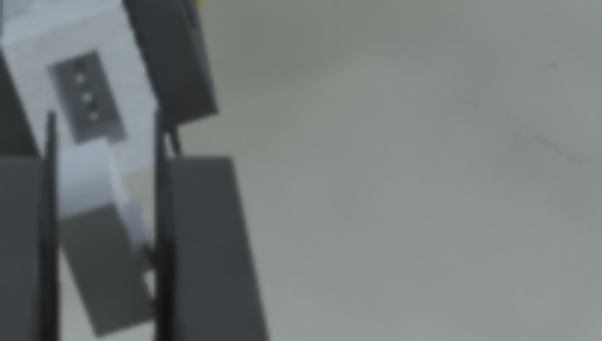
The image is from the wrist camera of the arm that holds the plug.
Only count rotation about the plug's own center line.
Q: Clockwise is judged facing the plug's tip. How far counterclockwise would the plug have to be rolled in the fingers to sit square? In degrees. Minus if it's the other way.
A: 17.9

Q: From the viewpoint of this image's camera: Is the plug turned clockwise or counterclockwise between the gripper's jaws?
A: Counterclockwise

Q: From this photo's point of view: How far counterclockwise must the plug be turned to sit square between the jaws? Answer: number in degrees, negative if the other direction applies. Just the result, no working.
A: -17.9

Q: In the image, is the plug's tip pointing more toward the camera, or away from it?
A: Away
